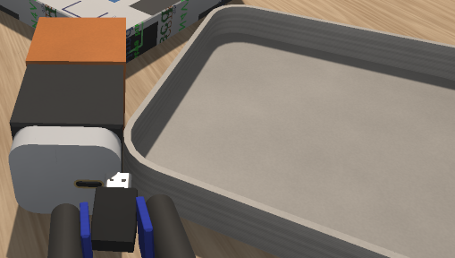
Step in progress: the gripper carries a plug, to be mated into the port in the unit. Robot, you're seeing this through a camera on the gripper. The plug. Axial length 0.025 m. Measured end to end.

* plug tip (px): [118, 174]
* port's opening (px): [88, 184]
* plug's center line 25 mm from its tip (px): [112, 245]
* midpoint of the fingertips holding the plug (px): [113, 222]
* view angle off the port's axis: 48°
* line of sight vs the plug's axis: 49°
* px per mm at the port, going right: 3.1
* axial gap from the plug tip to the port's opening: 2.5 mm
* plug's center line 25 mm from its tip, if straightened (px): [117, 244]
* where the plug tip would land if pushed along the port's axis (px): [118, 168]
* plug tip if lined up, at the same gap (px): [88, 190]

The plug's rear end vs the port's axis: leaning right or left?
left

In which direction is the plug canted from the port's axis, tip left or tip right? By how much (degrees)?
right, 3°

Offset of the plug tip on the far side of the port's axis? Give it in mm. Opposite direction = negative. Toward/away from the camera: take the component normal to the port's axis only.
-7.9
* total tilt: 3°
